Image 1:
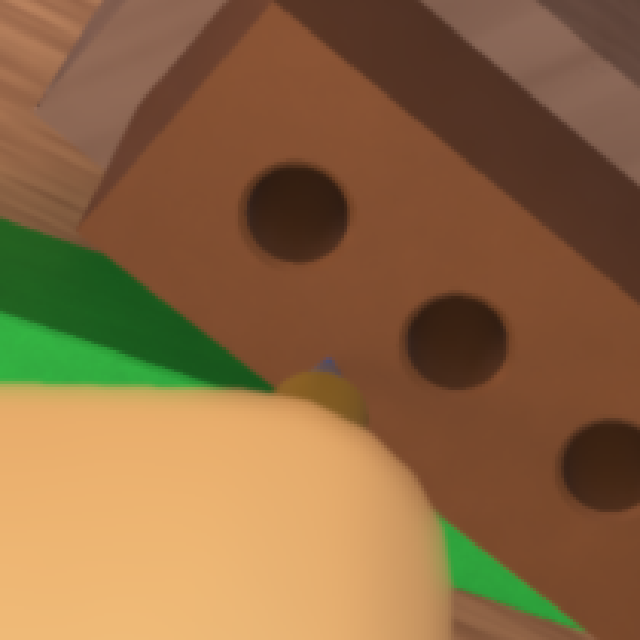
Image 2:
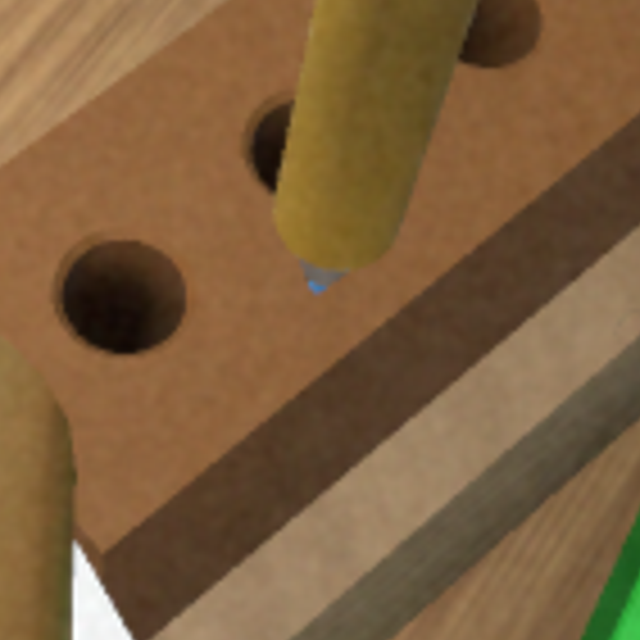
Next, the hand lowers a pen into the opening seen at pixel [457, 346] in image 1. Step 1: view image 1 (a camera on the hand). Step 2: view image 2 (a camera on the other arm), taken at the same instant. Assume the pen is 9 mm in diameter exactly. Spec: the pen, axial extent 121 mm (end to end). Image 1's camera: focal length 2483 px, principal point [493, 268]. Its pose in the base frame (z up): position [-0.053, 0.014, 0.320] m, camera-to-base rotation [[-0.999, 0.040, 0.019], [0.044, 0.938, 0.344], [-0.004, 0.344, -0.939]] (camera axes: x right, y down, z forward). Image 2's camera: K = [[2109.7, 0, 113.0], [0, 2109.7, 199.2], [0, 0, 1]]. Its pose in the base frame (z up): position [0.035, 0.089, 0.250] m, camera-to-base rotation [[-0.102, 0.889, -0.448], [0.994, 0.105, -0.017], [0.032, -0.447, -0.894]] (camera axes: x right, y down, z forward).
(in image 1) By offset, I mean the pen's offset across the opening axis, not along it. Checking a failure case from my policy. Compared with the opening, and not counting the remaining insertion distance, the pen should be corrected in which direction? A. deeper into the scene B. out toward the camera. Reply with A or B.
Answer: B
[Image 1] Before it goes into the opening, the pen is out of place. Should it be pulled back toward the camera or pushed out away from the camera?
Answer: Pulled back
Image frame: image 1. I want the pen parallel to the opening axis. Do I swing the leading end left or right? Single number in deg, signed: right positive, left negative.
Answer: -1
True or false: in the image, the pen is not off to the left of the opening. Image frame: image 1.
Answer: False
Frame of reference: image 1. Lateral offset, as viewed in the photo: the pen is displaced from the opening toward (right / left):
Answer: Left
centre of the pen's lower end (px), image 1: [329, 362]
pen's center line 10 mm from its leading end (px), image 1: [320, 404]
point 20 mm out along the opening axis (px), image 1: [453, 433]
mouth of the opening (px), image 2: [311, 147]
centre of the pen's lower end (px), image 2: [316, 287]
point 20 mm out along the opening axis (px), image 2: [344, 13]
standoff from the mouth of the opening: 0.2 mm
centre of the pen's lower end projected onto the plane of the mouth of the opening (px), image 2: [316, 288]
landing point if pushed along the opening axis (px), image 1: [329, 361]
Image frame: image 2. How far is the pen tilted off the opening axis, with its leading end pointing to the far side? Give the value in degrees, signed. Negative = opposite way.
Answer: +1
